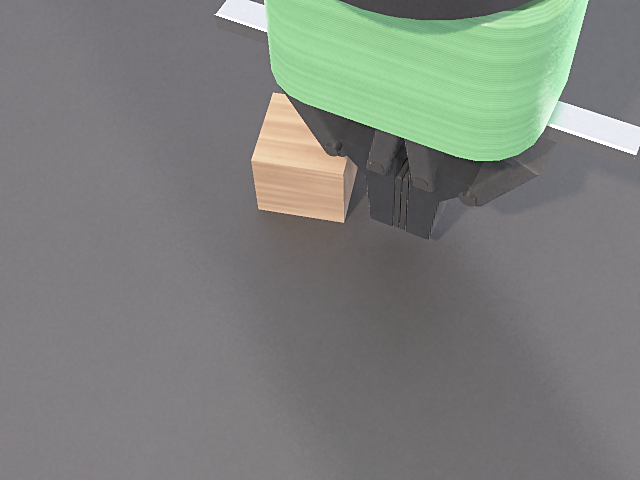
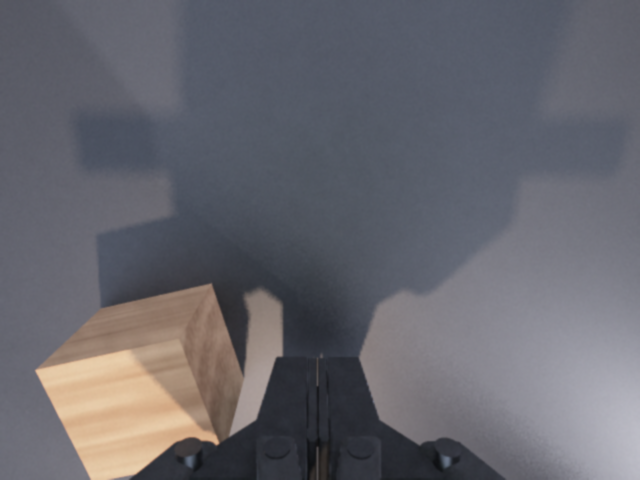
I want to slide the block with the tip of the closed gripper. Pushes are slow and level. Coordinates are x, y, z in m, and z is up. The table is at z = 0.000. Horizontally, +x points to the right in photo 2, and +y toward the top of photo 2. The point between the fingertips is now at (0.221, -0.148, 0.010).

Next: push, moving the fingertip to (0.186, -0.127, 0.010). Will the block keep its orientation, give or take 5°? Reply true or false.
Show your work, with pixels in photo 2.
The push goes from (317, 382) to (171, 307).
In photo 2, it goes mostly left.
The center of mass is at (156, 375). Projected to the push's height, it's at (161, 367).
The push's line passes above the center of mass.
Pushing left, above the center of mass, turns it counterclockwise.
Answer: false

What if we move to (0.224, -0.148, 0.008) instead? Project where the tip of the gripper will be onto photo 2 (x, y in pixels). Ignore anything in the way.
(329, 377)

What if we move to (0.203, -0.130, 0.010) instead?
(241, 317)

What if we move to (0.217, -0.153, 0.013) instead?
(303, 404)
